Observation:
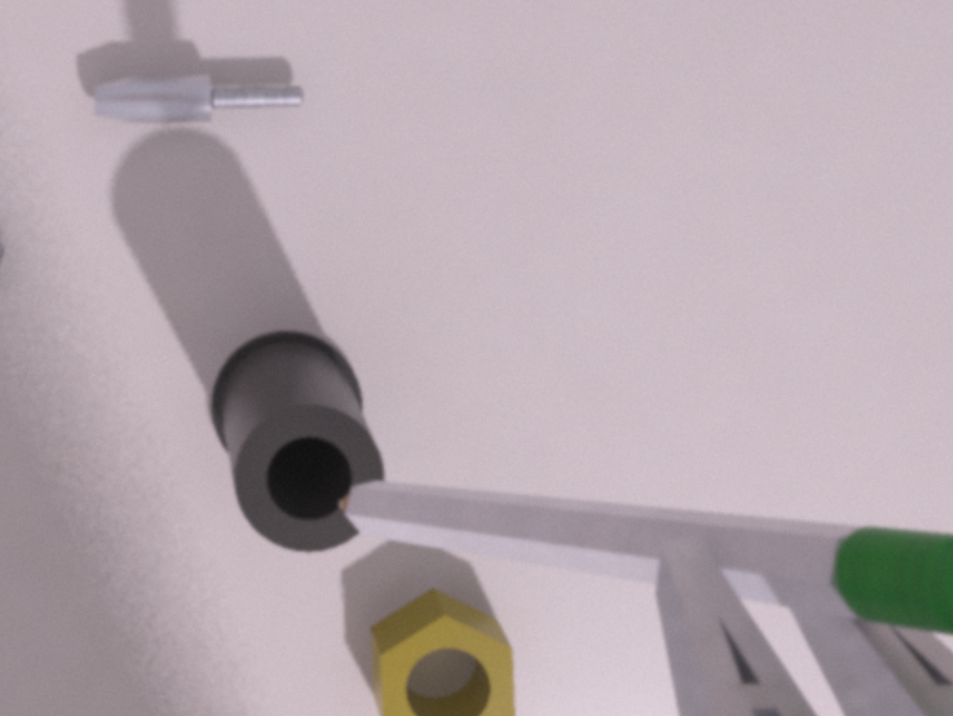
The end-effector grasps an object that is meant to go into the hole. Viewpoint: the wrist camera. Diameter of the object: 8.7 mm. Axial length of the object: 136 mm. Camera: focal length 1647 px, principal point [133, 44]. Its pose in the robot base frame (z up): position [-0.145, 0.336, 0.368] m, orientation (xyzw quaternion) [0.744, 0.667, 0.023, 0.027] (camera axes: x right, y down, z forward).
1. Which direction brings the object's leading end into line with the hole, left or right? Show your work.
Leading end at [341, 504], hole at [309, 478]
Gap along the axis ≈ 14.2 mm
Pushed straight in, it lands at [331, 475]
Its miss has a component of 22.1 px right
Scale that way ≈ 5.78 px/mm
Offset = 22.1 / 5.78 = 3.8 mm
Answer: left
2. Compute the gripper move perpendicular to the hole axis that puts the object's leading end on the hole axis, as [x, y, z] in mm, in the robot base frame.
[0.2, -3.9, 0.0]
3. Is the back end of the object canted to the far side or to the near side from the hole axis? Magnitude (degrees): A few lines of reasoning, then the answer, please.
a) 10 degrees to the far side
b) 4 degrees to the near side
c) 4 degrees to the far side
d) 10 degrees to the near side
Leading end at [341, 504]
50 mm back along its center line: [490, 523]
If it were straight, that would be at [387, 634]
The difference has a component of 60.8 px to the near side
At about 7.2 px/mm, that's 60.8 / 7.2 = 8.4 mm
Its back end leans asin(8.4 / 50) = 10° that way, so its leading end points to the far side
Answer: d
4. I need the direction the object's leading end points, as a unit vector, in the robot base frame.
[0.24, -0.32, -0.92]
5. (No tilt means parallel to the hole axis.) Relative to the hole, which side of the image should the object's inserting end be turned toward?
Right
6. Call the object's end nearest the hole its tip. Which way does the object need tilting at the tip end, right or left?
Right
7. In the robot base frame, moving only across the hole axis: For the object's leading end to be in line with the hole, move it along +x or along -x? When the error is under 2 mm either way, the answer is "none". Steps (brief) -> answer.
Move right ≈ -3.8 mm, along [-0.21, 0.98, 0.00]
Move to the far side ≈ -0.6 mm, along [0.98, 0.21, 0.00]
x: -3.8 × -0.21 + -0.6 × 0.98 = 0.2 mm
Answer: none
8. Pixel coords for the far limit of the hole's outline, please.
[322, 518]
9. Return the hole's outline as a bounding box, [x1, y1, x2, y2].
[266, 436, 352, 520]
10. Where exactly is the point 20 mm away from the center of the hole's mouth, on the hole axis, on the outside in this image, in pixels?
[322, 520]
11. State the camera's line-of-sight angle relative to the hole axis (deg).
20
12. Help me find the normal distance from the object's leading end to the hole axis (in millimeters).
3.9
